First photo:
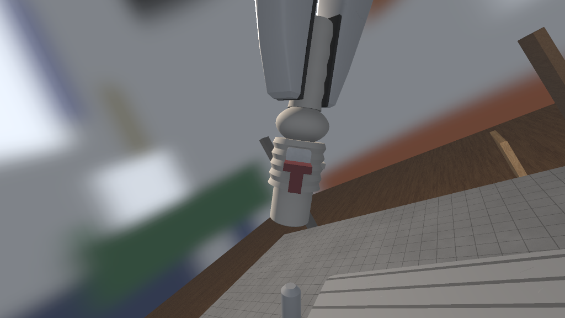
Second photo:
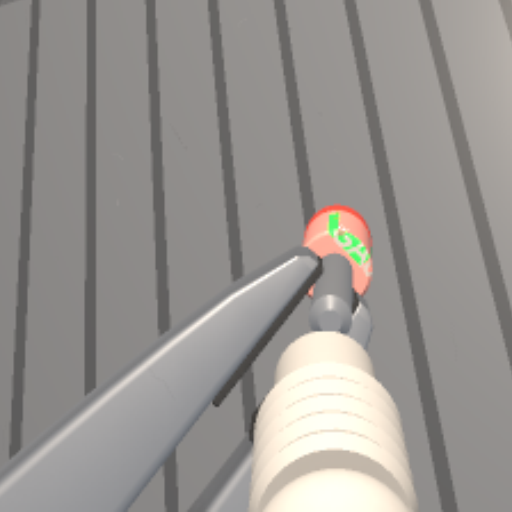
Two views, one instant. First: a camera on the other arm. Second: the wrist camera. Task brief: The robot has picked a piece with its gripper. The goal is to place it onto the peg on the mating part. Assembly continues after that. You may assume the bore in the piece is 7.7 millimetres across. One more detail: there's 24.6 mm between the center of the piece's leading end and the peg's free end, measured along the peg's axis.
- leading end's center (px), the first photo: (289, 218)
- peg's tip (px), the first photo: (290, 285)
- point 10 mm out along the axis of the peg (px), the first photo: (289, 258)
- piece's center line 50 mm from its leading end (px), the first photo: (309, 71)
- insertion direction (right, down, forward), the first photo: [0.03, 1.00, 0.06]
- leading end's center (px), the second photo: (324, 381)
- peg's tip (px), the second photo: (330, 322)
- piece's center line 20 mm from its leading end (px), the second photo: (331, 481)
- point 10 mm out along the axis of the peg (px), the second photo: (328, 343)
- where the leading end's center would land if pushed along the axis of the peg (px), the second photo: (330, 322)
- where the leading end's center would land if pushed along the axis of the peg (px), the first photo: (290, 285)

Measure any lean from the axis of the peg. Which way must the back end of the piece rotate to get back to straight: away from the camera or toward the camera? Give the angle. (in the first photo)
Away from the camera, 4°

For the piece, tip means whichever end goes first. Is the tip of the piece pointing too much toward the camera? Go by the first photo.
No

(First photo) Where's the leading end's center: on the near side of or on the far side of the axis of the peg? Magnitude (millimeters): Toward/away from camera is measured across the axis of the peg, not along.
0 mm

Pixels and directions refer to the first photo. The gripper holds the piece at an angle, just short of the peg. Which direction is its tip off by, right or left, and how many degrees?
Left, 9 degrees

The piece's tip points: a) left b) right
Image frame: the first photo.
a
